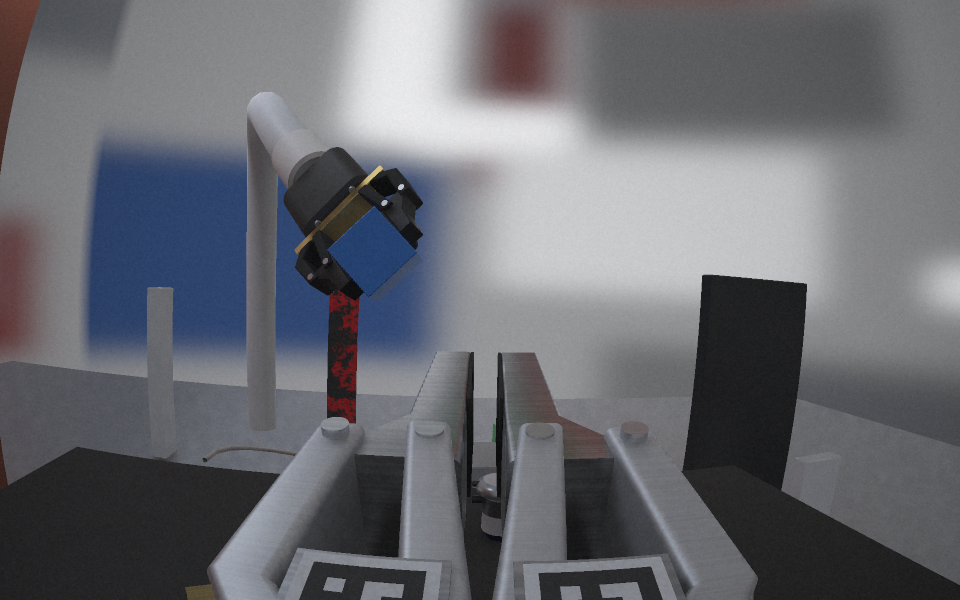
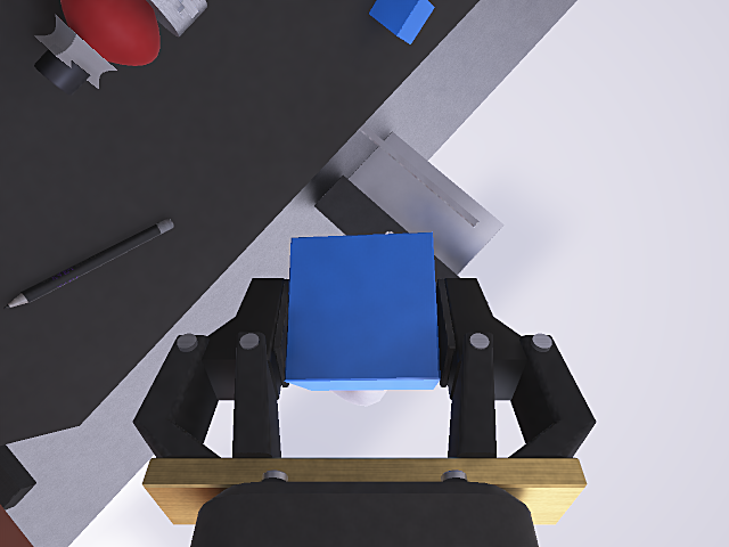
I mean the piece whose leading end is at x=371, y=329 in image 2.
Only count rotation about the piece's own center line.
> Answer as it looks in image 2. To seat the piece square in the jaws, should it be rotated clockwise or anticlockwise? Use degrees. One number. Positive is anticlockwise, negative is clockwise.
0
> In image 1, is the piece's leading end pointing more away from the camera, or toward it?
toward
